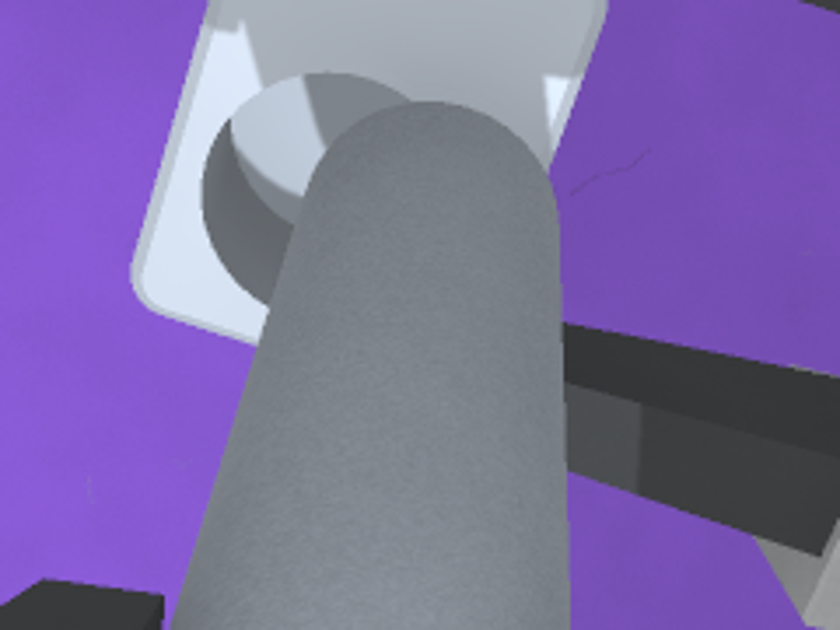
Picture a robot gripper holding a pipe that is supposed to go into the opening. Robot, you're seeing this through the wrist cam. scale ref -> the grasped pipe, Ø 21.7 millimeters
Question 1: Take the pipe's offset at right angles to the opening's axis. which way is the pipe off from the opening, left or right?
right
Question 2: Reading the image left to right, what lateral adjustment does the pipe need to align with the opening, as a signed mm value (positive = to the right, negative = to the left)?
-8 mm
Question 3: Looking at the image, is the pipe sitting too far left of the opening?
No
